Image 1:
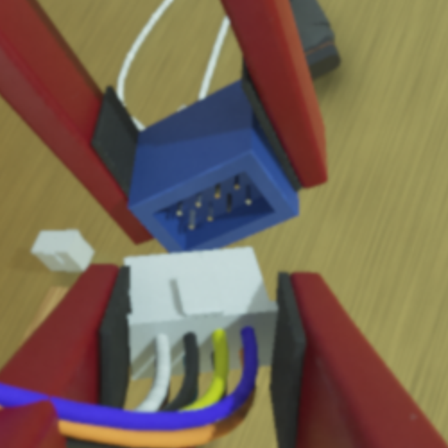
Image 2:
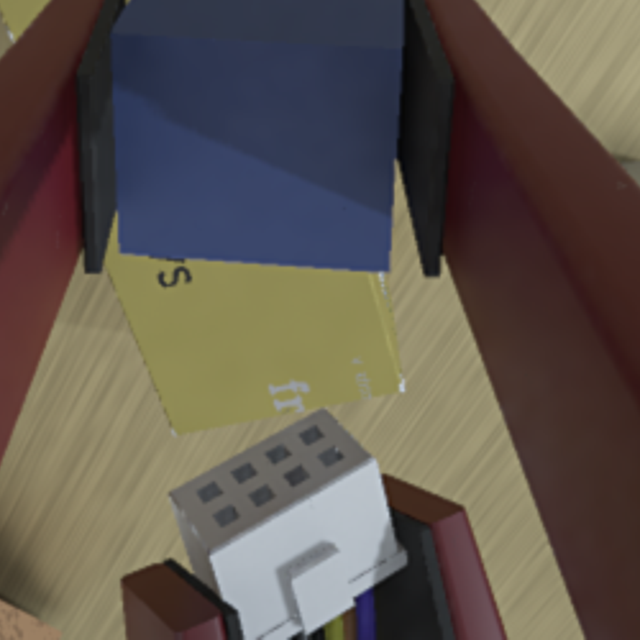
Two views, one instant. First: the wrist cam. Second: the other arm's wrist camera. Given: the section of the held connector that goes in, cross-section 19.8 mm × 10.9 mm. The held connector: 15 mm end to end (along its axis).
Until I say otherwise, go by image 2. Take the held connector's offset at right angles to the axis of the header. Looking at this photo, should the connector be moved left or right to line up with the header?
It should be moved left.
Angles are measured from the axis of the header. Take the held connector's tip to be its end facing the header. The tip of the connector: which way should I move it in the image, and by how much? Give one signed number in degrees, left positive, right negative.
-13°
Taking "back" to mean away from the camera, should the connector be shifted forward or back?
back
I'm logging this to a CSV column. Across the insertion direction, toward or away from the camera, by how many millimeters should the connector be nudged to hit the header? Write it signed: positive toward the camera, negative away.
-9.5
